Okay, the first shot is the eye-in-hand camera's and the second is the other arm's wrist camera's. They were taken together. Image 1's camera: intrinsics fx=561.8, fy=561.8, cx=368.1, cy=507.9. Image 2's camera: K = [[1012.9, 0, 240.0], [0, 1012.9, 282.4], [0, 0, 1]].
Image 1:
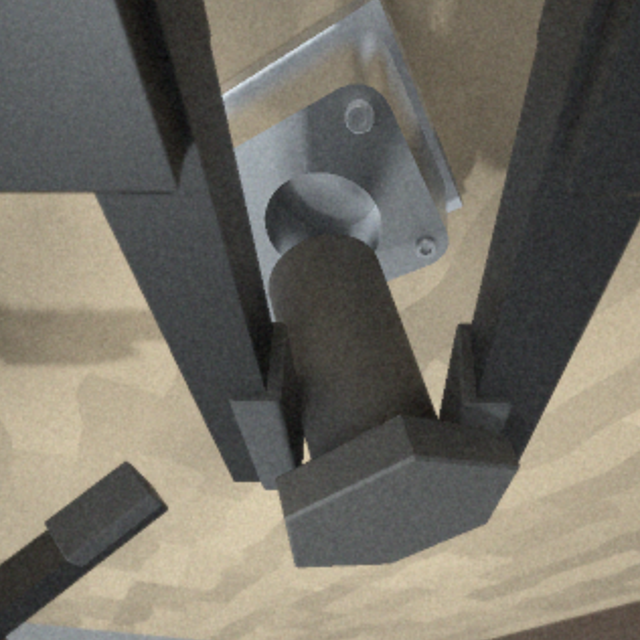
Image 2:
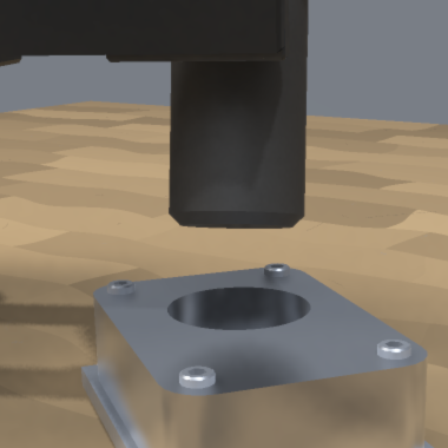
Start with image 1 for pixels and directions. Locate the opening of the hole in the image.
(323, 228)

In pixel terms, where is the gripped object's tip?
(323, 277)

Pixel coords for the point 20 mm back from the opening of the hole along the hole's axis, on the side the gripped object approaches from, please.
(319, 298)

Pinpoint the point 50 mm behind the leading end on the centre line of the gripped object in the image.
(388, 486)

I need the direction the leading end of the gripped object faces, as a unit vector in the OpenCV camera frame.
[-0.26, -0.88, 0.40]

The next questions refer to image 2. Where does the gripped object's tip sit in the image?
(236, 226)

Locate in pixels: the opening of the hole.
(239, 307)

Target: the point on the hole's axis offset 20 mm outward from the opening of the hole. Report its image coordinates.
(236, 196)

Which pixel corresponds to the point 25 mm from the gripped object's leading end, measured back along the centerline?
(238, 82)

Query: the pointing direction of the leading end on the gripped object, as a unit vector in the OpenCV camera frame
[-0.02, 1.00, 0.01]

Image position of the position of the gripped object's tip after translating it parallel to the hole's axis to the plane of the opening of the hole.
(238, 306)

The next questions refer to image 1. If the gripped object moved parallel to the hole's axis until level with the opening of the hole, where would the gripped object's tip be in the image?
(326, 227)

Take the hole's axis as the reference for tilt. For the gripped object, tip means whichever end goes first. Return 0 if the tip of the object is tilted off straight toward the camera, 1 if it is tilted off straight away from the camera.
1

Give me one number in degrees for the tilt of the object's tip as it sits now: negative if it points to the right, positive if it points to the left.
+15°

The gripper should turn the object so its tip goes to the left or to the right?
So the tip goes to the right.

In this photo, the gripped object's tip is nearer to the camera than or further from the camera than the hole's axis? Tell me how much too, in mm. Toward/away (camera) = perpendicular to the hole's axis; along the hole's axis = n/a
Nearer, 0.3 mm

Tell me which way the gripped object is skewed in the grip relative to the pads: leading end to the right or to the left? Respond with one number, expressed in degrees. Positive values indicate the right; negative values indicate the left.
-15

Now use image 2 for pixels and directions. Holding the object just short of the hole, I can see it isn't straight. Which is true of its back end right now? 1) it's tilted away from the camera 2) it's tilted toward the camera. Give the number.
1

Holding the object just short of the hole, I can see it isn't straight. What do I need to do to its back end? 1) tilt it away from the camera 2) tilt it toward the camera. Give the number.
2
